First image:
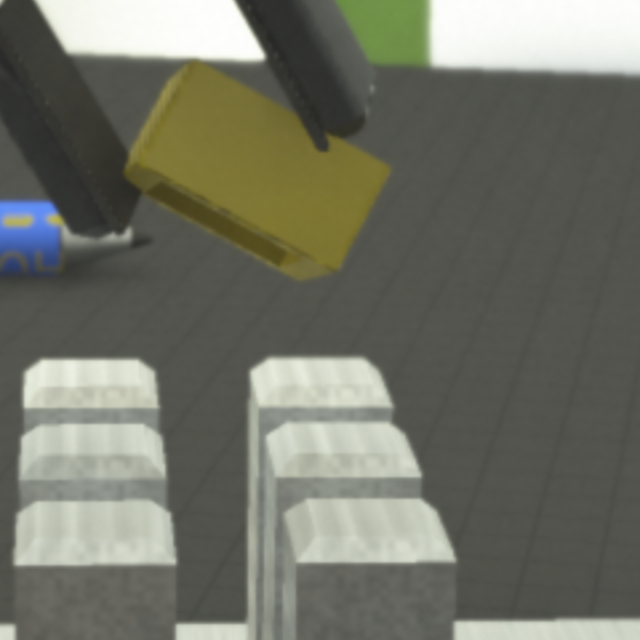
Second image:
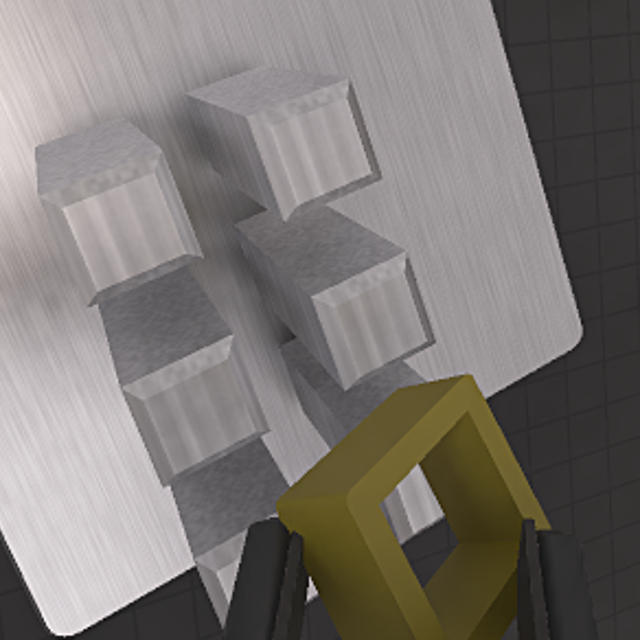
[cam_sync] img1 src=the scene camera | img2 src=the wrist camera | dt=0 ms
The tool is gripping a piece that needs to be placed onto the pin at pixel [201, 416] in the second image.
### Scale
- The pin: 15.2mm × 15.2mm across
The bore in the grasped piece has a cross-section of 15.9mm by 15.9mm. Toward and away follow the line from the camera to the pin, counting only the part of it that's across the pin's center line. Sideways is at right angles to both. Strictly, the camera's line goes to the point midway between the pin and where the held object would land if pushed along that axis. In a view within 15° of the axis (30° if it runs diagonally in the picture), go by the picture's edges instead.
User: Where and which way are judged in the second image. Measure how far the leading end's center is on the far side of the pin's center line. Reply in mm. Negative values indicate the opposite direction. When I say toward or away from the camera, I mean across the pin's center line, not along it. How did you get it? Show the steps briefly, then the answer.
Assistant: The second image: leading end at (387, 528), pin at (201, 416)
The first image: leading end at (222, 225), pin at (92, 439)
Let g be the gap along the axis, d the offset away from the second image's camera, and s the offset to the right in the second image
s ≈ 11.5 mm
In the second image it looks 20.3 mm out along the axis: 0.44 g + 0.89 d - 0.1 s = 20.3
In the first image it looks 21.3 mm out along the axis: 0.96 g - 0.28 d + 0.04 s = 21.3
Solving: g = 25.1 mm, d = 11.7 mm
Final answer: 11.7
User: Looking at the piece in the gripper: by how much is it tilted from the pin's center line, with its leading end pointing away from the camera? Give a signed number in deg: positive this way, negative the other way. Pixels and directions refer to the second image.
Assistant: 14
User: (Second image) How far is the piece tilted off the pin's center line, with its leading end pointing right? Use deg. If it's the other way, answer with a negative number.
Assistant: -31
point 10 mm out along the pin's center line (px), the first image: (91, 348)
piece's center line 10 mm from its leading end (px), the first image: (268, 138)
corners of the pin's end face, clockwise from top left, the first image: (39, 424), (143, 424), (146, 454), (38, 455)
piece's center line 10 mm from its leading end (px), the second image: (451, 524)
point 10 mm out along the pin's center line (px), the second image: (217, 451)
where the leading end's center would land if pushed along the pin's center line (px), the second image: (316, 431)
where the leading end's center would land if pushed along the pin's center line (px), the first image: (219, 466)
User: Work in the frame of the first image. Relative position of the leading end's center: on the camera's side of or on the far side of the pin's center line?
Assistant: camera's side
